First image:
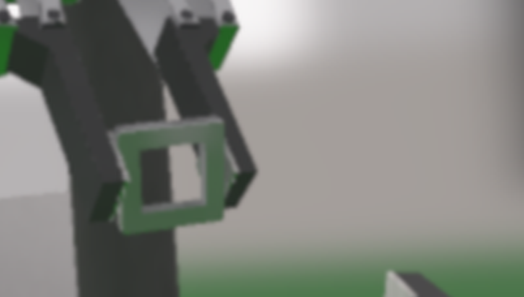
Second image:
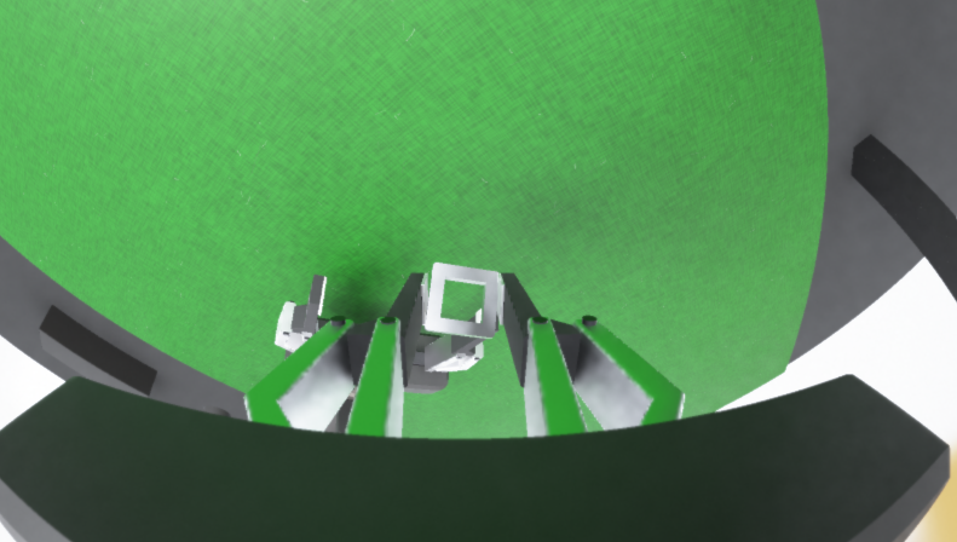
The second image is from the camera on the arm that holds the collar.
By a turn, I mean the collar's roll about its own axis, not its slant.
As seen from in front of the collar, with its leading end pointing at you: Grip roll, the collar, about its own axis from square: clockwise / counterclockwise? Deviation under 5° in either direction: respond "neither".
counterclockwise
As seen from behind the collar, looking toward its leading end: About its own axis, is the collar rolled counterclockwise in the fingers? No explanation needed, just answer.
no
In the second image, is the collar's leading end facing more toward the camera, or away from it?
away
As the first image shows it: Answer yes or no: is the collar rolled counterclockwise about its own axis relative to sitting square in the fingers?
yes
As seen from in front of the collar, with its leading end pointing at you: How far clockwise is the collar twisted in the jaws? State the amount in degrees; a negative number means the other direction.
-6.2
